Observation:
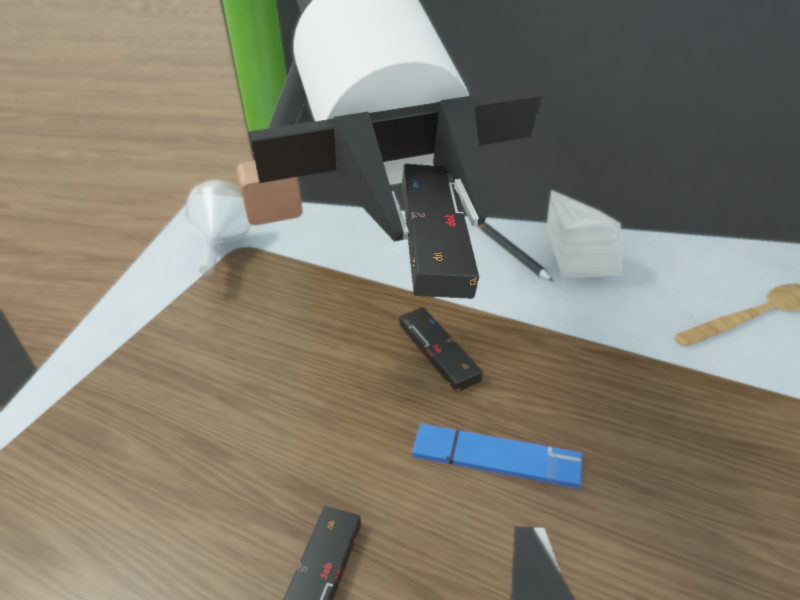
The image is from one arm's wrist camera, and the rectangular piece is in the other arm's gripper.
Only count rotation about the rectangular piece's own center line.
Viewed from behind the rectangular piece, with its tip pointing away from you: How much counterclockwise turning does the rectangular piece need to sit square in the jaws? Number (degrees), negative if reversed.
-8
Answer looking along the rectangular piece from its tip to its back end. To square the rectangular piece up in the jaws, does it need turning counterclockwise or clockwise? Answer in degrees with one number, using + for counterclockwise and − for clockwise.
8
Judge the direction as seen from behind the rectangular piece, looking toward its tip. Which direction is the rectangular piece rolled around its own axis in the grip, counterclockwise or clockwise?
counterclockwise
